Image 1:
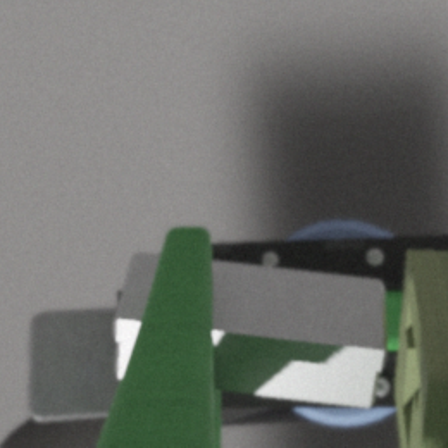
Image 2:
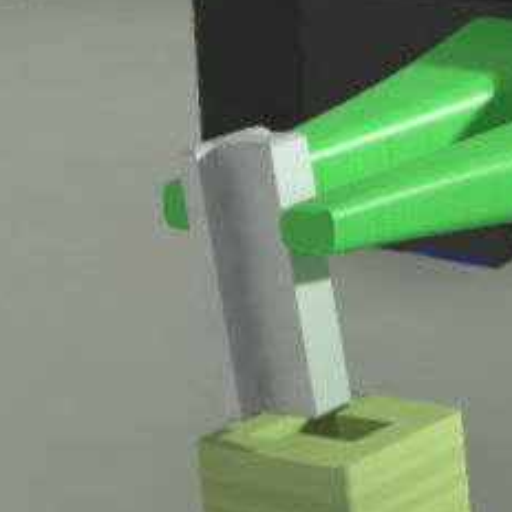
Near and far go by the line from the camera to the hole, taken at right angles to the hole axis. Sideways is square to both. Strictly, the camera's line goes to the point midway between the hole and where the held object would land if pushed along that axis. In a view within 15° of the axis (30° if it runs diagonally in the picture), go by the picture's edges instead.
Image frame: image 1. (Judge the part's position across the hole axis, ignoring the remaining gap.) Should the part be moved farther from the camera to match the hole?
No
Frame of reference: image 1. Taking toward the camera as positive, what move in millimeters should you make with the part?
3.0 mm
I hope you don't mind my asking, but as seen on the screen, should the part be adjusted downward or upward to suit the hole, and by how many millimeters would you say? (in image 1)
Downward, 3.4 mm
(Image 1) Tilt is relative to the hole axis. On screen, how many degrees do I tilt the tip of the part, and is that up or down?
4.1°, up
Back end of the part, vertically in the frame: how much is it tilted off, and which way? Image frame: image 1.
4.1°, up
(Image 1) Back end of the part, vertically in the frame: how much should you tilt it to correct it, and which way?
4.1°, down
